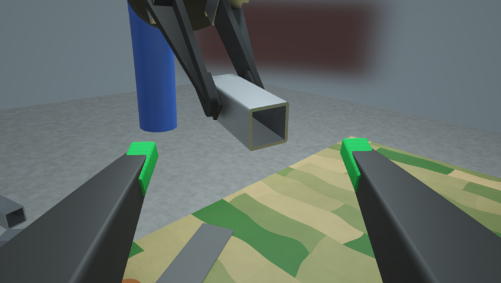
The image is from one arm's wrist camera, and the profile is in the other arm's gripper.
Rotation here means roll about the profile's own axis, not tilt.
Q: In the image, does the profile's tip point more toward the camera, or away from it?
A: Toward
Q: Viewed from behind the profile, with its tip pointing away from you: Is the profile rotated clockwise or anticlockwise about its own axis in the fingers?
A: Clockwise
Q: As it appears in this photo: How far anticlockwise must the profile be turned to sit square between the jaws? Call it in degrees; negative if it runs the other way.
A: -5
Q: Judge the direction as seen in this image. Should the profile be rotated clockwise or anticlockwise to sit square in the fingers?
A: Clockwise
